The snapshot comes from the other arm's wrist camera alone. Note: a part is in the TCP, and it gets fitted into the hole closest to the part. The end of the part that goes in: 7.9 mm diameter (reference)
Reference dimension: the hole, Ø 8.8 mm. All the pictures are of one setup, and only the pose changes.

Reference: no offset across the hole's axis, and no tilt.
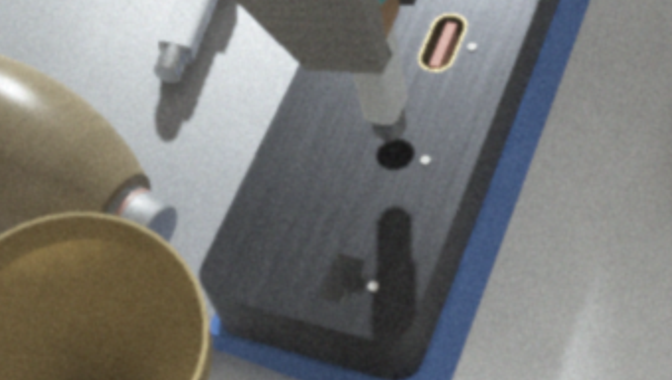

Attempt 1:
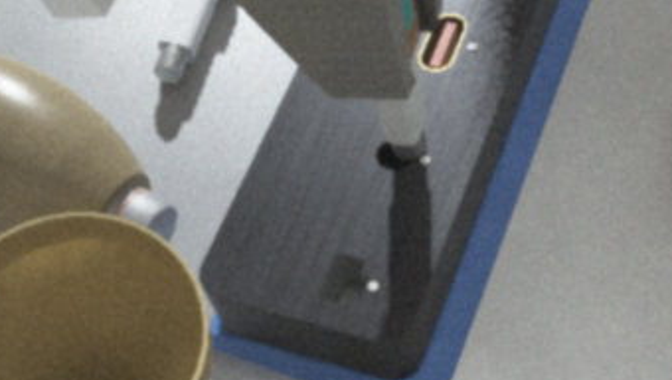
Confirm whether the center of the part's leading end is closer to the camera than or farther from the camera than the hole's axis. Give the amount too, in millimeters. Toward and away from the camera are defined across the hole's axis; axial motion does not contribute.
Farther, 0.9 mm
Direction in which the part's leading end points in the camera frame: [0.21, 0.49, 0.84]

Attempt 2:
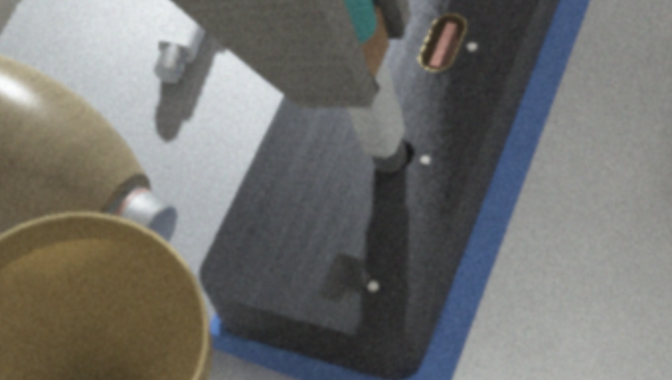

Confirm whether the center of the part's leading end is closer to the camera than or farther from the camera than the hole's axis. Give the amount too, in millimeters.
Closer, 2.1 mm
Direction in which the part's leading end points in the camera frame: [0.27, 0.53, 0.81]

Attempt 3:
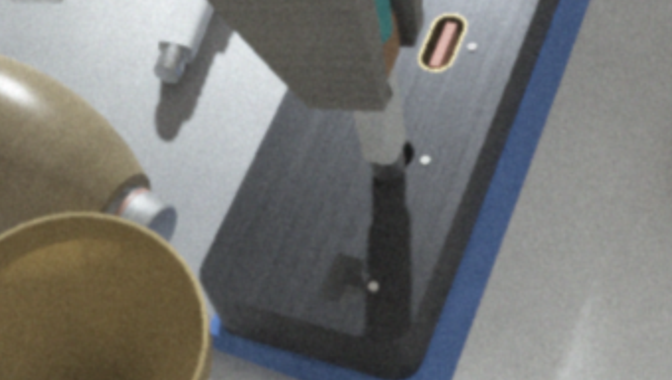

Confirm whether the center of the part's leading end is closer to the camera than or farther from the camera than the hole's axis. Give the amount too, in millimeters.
Closer, 4.0 mm
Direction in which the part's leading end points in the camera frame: [0.19, 0.55, 0.81]

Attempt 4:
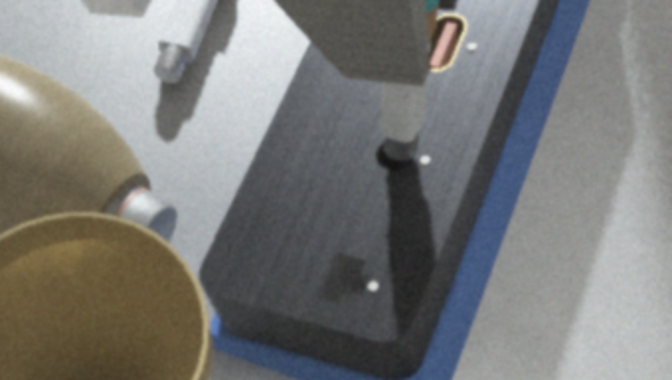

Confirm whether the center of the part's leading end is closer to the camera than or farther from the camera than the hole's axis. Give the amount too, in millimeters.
Closer, 0.8 mm
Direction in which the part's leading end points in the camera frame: [0.05, 0.61, 0.79]

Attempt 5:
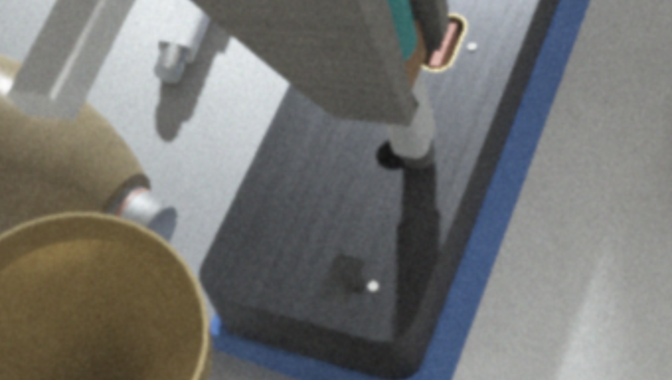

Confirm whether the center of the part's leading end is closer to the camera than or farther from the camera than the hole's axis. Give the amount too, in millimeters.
Closer, 2.6 mm
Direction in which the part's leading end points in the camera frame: [0.25, 0.42, 0.87]

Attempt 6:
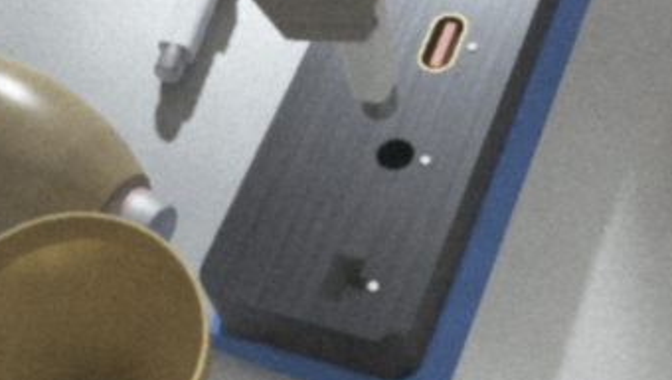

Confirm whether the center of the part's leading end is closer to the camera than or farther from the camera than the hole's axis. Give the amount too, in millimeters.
Closer, 5.4 mm
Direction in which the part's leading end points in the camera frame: [0.21, 0.52, 0.83]

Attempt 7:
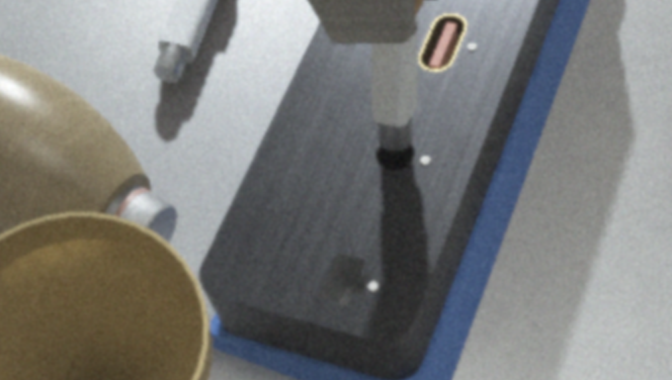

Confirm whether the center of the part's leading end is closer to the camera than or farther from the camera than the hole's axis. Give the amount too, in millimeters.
Farther, 1.3 mm
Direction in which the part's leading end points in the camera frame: [0.08, 0.74, 0.67]
